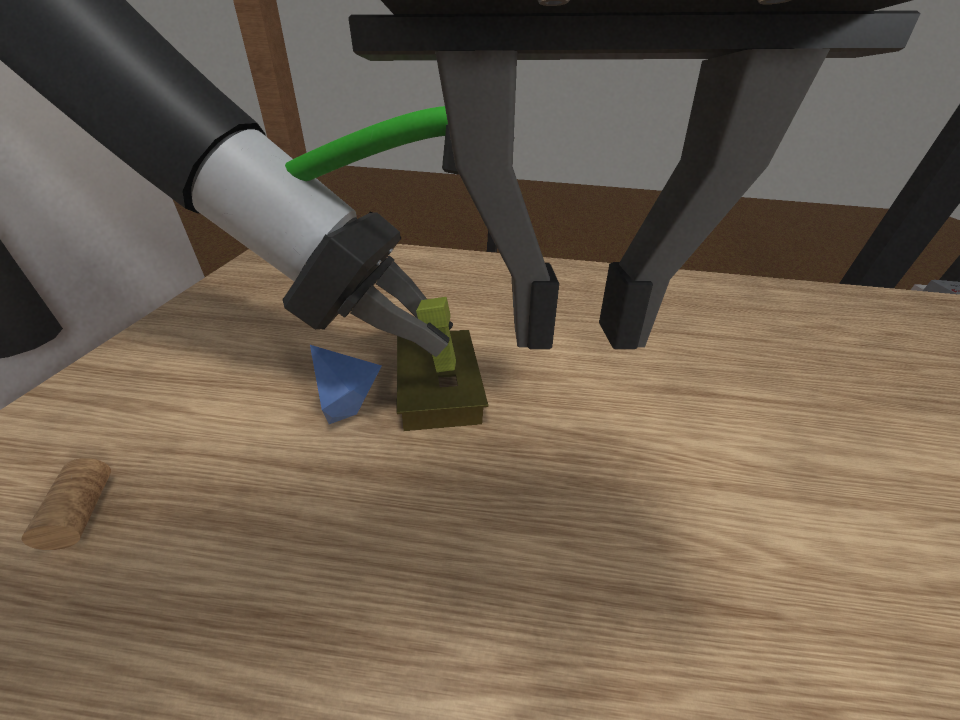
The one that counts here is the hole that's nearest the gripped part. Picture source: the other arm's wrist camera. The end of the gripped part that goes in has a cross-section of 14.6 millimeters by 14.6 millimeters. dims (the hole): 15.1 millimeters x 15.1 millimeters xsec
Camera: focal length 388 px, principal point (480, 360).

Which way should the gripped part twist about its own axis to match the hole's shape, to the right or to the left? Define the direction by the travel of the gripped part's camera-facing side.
Right
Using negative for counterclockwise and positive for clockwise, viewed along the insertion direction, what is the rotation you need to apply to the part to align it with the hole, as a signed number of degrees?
-11°
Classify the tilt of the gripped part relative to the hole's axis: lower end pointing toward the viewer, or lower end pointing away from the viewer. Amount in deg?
10° toward
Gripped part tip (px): (446, 367)
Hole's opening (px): (447, 380)
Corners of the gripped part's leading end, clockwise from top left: (439, 364), (455, 362), (454, 370), (437, 372)
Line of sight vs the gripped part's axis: 62°
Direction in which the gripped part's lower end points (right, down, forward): [0.16, 0.87, 0.47]
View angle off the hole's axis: 49°
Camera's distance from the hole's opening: 32.4 cm
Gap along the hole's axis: 15.1 mm
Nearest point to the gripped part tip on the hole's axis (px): (447, 366)
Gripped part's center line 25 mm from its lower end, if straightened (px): (446, 341)
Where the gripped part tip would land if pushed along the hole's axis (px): (446, 381)
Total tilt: 15°
